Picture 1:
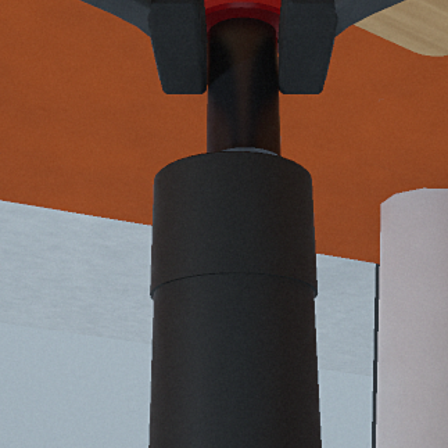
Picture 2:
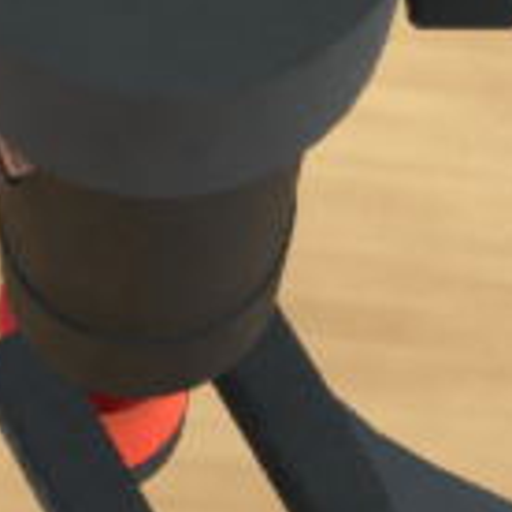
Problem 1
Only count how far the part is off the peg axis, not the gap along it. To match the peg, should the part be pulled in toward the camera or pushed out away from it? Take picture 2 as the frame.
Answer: Pushed out
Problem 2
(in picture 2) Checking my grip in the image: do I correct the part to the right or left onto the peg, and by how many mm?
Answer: Left, 3.7 mm
